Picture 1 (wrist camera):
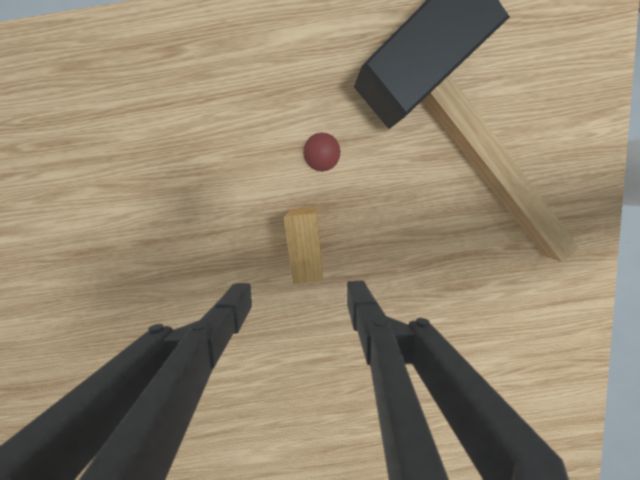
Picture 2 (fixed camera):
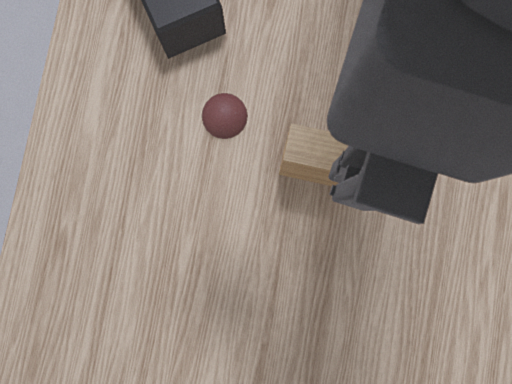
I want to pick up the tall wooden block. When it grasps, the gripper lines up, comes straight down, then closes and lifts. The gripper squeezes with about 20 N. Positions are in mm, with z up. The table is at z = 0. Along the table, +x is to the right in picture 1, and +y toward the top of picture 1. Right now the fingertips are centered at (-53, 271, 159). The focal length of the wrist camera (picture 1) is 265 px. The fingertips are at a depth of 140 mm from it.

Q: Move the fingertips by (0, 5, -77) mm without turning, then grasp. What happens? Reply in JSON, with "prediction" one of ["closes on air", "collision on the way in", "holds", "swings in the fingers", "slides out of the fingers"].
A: {"prediction": "closes on air"}

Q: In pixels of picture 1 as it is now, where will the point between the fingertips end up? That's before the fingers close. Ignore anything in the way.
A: (304, 250)

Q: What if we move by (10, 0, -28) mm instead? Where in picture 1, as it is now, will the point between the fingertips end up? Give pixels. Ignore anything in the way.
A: (317, 277)

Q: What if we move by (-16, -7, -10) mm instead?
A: (272, 299)

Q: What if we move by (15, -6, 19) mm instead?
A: (328, 323)

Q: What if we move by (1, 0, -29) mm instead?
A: (303, 276)
